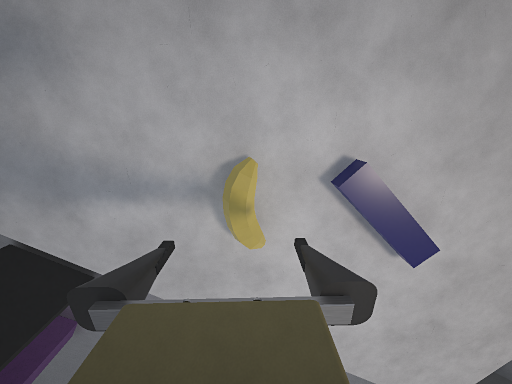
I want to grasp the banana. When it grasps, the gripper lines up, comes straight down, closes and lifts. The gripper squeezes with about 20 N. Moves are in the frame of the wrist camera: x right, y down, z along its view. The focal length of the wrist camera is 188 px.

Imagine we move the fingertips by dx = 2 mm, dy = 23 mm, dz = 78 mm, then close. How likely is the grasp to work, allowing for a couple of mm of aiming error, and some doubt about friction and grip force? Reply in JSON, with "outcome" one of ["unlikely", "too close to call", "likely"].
{"outcome": "too close to call"}

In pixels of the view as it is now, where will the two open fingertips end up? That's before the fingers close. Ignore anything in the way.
[203, 245] and [283, 244]

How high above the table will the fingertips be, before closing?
6 mm
